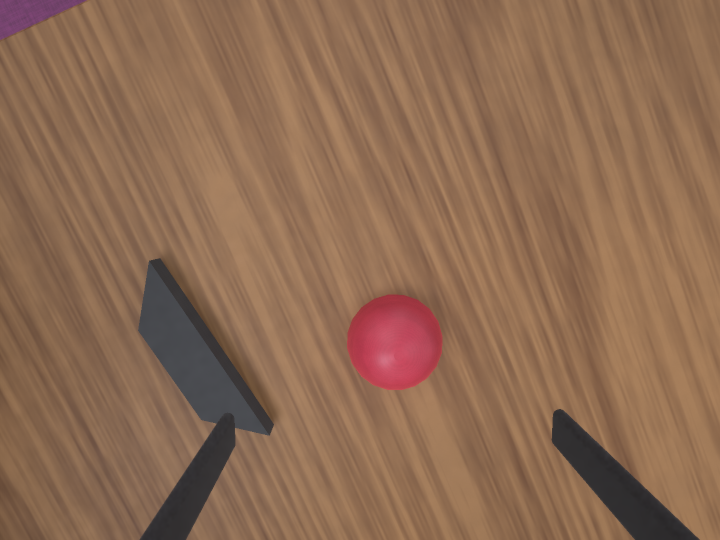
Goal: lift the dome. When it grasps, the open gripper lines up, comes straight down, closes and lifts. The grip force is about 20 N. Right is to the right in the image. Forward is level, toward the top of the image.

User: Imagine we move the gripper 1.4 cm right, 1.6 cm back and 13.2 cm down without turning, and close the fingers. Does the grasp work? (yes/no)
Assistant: yes

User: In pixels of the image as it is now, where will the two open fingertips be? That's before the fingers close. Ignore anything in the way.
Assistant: (321, 348) and (477, 346)

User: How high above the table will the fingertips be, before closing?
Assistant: 0.7 cm

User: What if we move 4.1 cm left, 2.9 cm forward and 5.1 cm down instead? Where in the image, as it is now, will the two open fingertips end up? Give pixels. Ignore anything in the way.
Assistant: (161, 298) and (394, 296)

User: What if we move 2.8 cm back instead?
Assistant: (238, 523) and (546, 519)
